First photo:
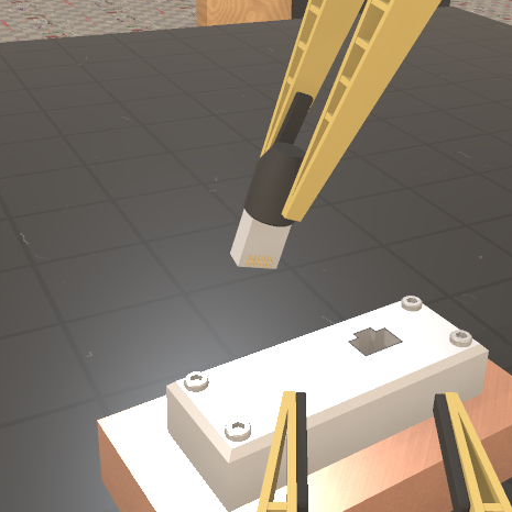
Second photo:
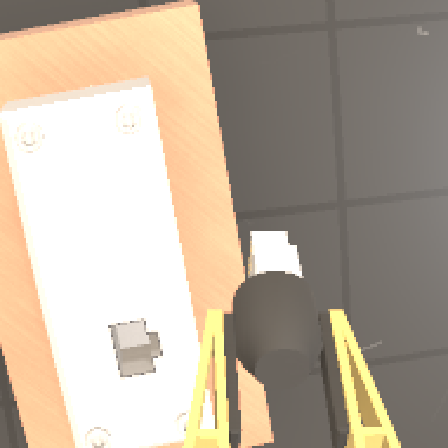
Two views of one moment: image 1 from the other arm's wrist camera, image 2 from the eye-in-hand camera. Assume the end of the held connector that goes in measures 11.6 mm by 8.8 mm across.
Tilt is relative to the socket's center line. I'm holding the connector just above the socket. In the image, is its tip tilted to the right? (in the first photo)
No

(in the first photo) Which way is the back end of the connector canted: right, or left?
It's canted right.

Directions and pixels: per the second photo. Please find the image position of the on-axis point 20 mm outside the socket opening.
[135, 390]

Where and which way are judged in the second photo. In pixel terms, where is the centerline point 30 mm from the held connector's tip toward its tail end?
[280, 353]

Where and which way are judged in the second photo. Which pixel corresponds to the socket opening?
[132, 348]

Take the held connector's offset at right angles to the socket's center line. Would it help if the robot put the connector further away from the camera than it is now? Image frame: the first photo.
No

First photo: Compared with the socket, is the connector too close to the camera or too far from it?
Too far

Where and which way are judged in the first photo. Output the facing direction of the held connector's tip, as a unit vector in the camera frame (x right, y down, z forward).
[-0.31, 0.89, 0.35]

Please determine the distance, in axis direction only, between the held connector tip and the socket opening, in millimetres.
15.9 mm

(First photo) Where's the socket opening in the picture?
[375, 341]

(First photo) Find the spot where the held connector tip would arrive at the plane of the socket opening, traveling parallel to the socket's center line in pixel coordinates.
[252, 311]

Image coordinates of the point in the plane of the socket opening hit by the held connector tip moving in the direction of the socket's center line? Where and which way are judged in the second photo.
[254, 232]

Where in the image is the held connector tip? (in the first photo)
[252, 261]

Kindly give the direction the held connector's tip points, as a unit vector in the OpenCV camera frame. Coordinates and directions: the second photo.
[-0.03, -0.37, 0.93]

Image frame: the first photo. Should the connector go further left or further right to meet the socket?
right

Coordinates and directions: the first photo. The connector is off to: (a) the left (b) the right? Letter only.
a

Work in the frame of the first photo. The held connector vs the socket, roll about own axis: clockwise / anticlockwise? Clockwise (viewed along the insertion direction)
Clockwise

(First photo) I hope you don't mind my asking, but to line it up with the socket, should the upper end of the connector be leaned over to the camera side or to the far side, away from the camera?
Camera side

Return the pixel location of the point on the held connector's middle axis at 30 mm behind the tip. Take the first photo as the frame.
[285, 164]

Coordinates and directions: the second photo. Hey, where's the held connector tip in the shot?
[266, 255]
